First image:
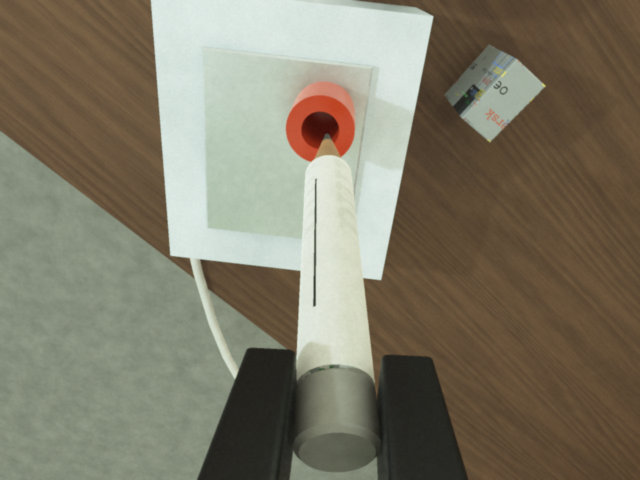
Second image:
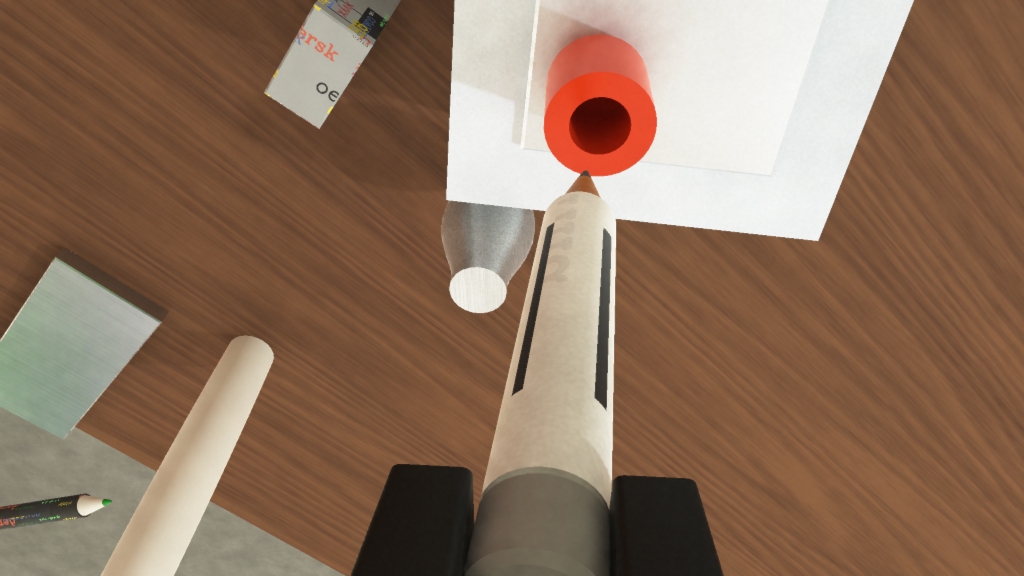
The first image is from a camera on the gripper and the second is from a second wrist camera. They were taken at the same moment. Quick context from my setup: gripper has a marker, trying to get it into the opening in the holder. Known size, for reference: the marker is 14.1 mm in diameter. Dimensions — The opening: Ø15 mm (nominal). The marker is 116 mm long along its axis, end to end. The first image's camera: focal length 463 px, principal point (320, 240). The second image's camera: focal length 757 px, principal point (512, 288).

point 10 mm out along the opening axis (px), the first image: (318, 138)
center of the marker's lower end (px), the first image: (327, 135)
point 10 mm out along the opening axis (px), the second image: (601, 145)
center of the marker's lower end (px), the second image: (585, 173)

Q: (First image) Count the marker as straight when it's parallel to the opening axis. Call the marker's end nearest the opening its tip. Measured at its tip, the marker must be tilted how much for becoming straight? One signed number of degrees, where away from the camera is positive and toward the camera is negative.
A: +7°

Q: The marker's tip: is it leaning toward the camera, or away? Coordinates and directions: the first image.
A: toward
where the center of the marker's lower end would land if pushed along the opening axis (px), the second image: (584, 139)
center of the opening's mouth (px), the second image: (599, 126)
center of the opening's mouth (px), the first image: (320, 130)
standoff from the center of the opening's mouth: 17.4 mm
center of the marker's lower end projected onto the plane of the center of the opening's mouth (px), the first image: (329, 122)

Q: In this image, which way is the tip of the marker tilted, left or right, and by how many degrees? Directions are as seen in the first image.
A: Left, 5 degrees

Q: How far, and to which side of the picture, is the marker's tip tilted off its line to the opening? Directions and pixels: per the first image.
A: 5° to the left

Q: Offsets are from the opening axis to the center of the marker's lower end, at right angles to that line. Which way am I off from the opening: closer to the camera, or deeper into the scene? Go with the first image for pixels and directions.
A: Closer to the camera.
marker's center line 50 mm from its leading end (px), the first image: (329, 214)
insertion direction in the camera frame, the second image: [0.06, -0.60, 0.80]

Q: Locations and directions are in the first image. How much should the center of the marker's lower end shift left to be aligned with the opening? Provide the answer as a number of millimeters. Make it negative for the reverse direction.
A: 2.9
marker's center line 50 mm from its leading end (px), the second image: (573, 276)
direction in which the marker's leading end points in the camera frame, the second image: [0.13, -0.48, 0.87]

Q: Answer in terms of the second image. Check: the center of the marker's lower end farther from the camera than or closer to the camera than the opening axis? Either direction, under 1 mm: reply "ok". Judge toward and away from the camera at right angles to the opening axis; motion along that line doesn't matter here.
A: farther

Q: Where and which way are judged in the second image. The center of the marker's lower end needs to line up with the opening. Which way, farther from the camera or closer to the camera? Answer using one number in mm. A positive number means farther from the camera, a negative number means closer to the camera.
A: -3.1

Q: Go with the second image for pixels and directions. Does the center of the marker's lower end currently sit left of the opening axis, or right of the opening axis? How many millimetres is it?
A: left, 3.9 mm

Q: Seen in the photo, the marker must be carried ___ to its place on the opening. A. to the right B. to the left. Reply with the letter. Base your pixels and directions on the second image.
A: A
